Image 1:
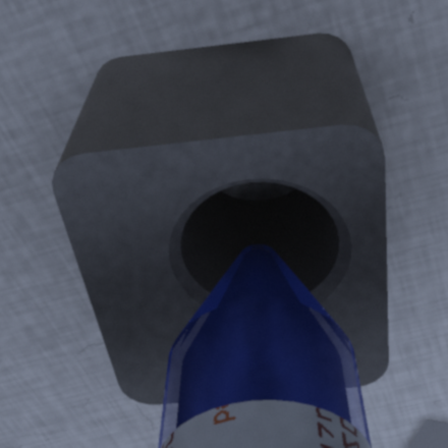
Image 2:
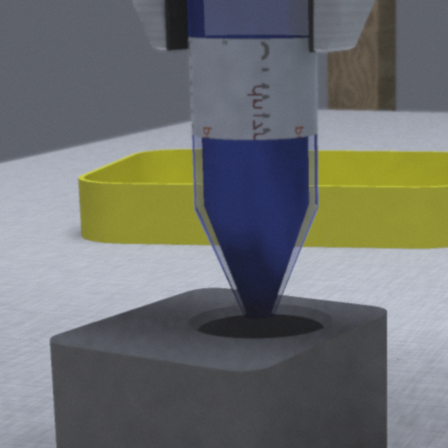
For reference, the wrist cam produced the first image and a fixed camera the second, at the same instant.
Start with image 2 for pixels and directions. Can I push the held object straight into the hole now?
Yes. It's lined up and straight, so slide it straight in.
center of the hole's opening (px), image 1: [260, 254]
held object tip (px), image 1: [258, 259]
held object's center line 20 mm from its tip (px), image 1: [260, 341]
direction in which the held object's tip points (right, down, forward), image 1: [-0.01, -0.54, 0.84]
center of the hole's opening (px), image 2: [260, 320]
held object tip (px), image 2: [259, 315]
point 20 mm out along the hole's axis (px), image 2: [258, 236]
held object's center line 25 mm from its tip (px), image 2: [256, 209]
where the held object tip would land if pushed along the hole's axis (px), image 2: [259, 320]
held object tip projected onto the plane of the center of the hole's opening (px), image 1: [258, 255]
